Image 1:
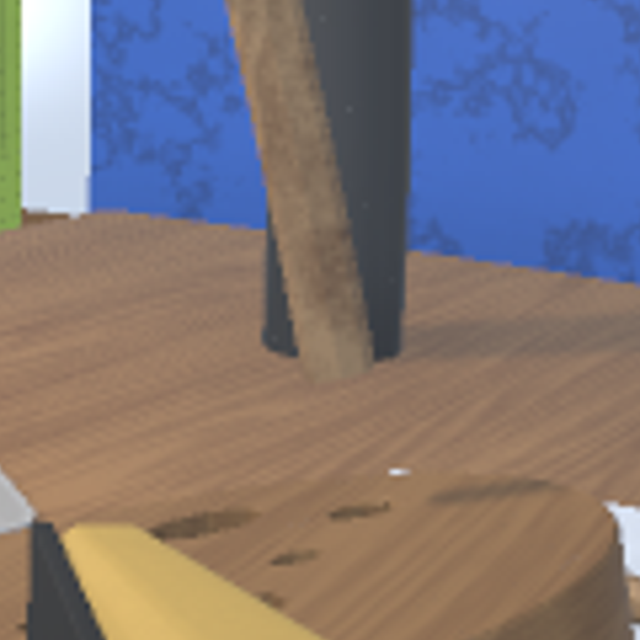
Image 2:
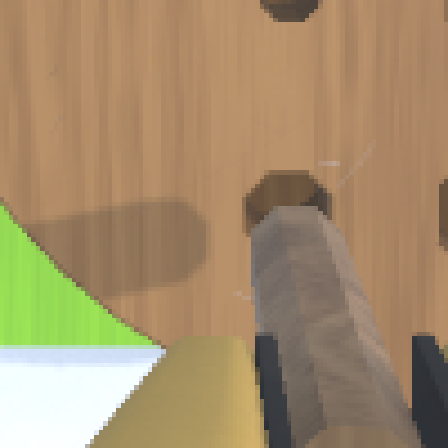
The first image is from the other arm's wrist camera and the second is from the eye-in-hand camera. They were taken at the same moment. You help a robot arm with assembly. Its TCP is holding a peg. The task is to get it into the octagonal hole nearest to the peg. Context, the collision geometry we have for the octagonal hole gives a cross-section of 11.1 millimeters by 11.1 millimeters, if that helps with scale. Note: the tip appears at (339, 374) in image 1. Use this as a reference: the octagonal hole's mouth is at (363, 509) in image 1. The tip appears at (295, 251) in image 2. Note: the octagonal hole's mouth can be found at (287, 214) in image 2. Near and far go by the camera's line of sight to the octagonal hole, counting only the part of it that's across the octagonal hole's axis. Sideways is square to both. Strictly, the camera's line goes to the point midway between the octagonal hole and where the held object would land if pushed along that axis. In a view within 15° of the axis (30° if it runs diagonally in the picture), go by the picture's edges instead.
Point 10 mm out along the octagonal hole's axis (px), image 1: (352, 447)
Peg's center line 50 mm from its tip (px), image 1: (276, 59)
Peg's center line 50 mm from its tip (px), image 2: (324, 368)
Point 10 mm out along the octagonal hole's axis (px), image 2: (291, 230)
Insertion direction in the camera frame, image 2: [0.10, -0.24, 0.97]
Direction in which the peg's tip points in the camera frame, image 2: [0.10, -0.24, 0.97]
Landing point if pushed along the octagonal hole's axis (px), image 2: (286, 214)
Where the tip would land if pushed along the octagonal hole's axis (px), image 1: (363, 509)
